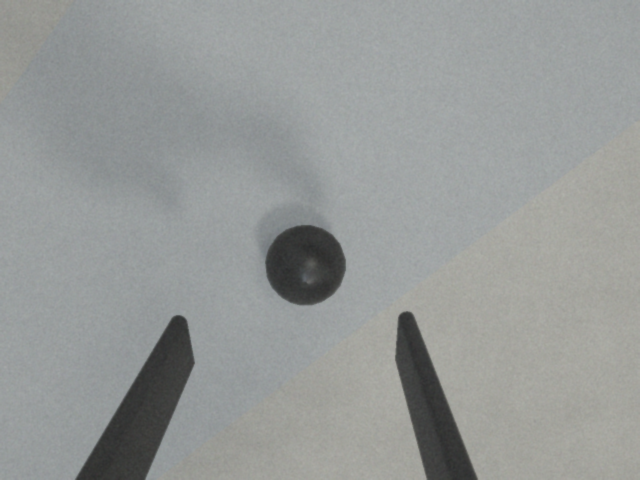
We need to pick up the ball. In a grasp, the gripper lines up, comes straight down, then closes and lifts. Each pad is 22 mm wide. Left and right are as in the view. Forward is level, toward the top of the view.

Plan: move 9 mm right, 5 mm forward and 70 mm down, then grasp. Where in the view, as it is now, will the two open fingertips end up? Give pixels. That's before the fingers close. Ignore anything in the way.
(251, 242) and (388, 239)

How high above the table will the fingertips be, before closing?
20 mm

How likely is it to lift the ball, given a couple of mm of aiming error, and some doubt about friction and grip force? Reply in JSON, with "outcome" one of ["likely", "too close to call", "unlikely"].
{"outcome": "likely"}

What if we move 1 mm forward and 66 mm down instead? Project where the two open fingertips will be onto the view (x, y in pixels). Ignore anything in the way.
(232, 252) and (371, 250)

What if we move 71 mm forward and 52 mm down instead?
(209, 104) and (385, 101)
